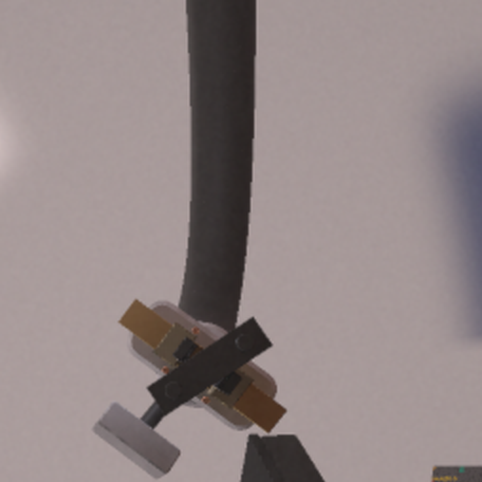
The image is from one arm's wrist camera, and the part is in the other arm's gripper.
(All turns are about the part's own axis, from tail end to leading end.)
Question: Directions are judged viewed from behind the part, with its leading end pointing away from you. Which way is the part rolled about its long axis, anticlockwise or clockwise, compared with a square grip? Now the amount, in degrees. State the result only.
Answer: 19° anticlockwise
